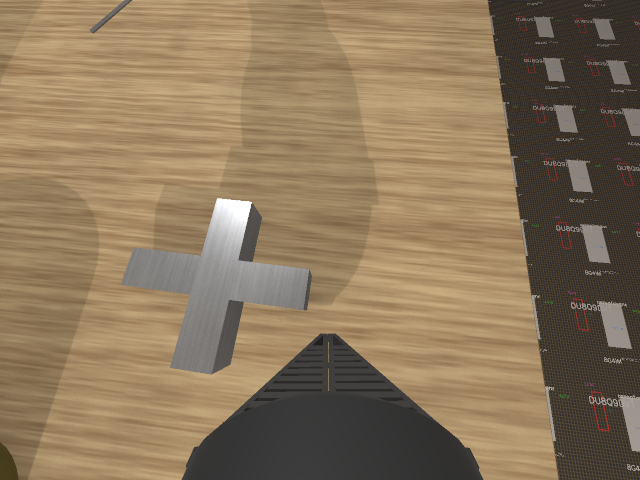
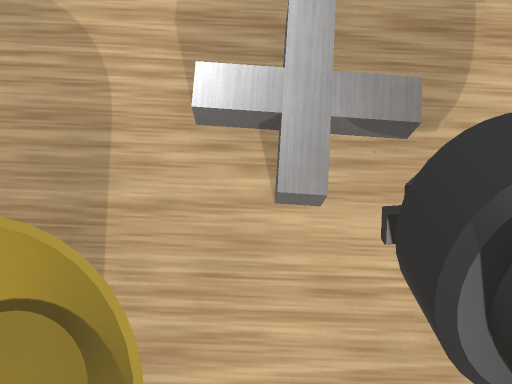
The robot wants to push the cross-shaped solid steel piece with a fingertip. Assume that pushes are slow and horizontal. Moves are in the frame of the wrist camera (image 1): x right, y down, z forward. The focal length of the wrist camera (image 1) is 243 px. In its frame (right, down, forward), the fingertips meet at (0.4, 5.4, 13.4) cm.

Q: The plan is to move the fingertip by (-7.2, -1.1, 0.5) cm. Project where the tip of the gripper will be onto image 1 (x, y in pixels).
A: (202, 315)

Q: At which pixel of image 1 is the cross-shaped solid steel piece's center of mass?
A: (223, 280)

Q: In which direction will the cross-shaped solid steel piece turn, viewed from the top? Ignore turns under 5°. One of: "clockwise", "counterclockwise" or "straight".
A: clockwise
